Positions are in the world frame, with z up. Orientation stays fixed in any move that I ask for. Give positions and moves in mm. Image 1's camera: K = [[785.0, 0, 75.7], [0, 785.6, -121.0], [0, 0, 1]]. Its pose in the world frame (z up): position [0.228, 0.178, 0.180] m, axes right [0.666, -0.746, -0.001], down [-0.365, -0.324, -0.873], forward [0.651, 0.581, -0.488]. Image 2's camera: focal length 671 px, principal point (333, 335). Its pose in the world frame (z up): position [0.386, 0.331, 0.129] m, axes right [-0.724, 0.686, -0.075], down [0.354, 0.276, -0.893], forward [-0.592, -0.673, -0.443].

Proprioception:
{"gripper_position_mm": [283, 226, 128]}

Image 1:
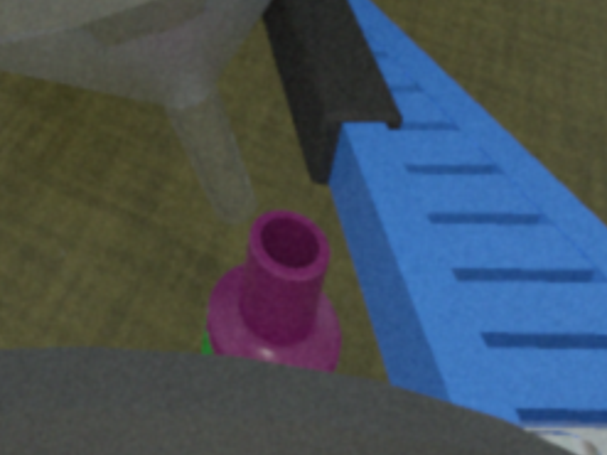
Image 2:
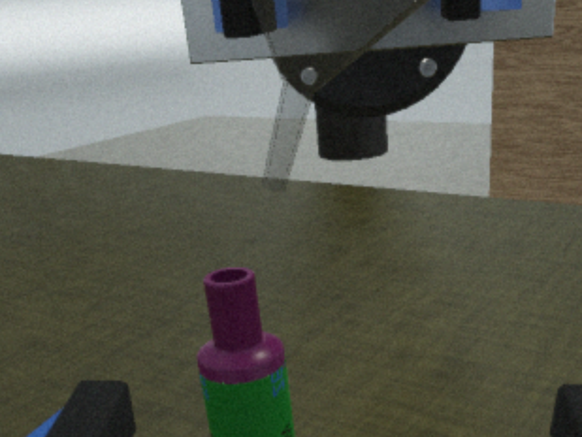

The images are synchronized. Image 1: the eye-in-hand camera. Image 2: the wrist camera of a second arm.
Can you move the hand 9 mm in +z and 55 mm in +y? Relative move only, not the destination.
[0, 55, 9]
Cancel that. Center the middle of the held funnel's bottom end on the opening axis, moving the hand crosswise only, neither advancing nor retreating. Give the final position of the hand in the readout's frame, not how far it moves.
[296, 223, 128]
